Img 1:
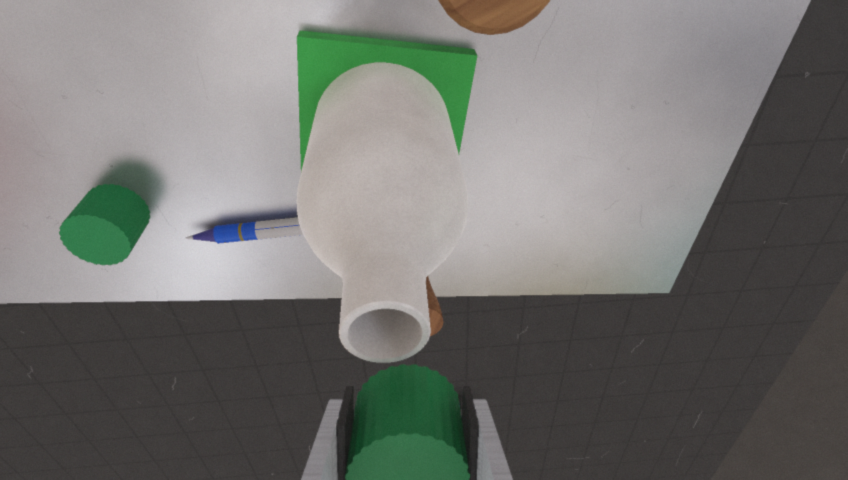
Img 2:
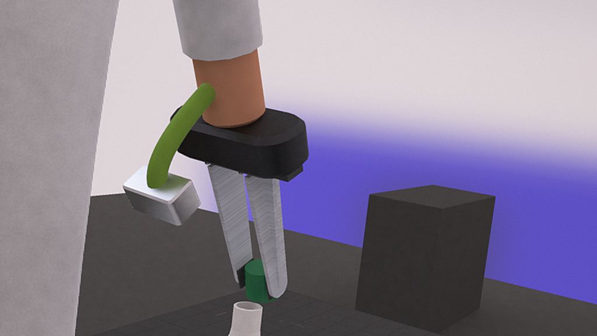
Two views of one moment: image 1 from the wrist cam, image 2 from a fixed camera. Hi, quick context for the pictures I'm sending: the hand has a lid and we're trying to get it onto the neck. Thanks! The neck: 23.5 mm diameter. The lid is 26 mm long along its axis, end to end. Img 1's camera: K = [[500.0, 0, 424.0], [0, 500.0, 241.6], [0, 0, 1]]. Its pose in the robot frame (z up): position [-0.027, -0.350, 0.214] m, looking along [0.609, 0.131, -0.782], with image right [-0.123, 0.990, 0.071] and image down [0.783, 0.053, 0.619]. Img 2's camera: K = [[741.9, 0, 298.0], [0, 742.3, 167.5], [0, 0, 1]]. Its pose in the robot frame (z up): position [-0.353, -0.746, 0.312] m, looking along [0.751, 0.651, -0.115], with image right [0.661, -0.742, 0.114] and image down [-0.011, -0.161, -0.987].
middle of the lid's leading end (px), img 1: (407, 407)
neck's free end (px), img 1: (385, 334)
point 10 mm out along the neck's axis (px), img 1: (385, 366)
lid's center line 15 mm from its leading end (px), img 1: (407, 447)
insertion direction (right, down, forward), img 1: [-0.07, -0.62, 0.78]
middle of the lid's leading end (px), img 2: (263, 293)
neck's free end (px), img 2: (248, 305)
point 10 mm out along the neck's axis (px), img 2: (249, 294)
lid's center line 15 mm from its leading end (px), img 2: (262, 278)
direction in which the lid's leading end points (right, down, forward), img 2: [0.02, 0.93, 0.35]
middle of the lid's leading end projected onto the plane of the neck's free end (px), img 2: (262, 298)
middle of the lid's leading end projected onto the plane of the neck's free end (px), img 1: (406, 394)
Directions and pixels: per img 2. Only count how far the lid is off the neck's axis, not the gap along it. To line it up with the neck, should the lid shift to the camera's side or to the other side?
the camera's side
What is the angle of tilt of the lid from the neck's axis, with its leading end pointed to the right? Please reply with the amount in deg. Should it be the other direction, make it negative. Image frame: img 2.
8
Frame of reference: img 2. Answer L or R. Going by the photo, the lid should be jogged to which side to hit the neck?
L
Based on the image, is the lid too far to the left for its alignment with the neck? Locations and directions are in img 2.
No
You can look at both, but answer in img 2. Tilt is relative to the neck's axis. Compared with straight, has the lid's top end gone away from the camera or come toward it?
Toward
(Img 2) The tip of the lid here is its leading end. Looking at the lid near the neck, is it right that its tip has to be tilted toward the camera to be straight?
Yes
